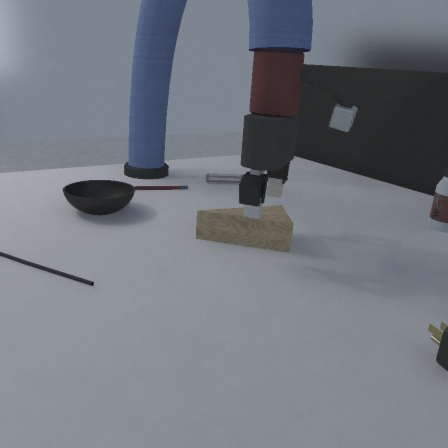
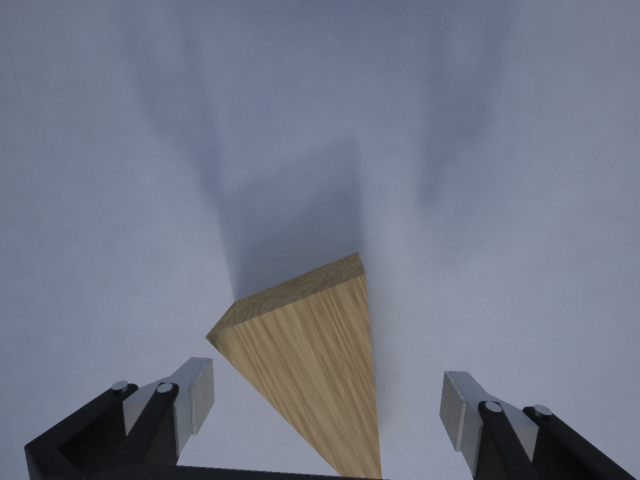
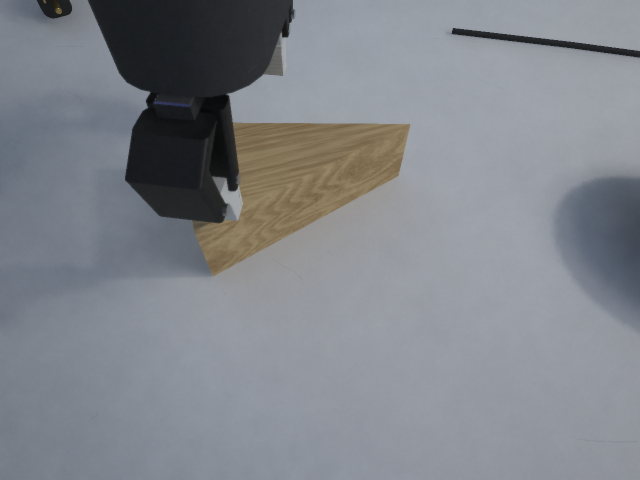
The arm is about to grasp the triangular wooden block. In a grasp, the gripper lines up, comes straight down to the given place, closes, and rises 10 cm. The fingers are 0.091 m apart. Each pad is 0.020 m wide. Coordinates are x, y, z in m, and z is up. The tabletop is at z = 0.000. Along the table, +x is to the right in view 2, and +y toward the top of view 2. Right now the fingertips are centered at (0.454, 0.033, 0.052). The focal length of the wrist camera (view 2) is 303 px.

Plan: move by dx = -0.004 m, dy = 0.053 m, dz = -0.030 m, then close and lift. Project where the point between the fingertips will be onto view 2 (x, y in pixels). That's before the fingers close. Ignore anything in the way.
(320, 240)

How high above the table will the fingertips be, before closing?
0.022 m

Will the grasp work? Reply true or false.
false
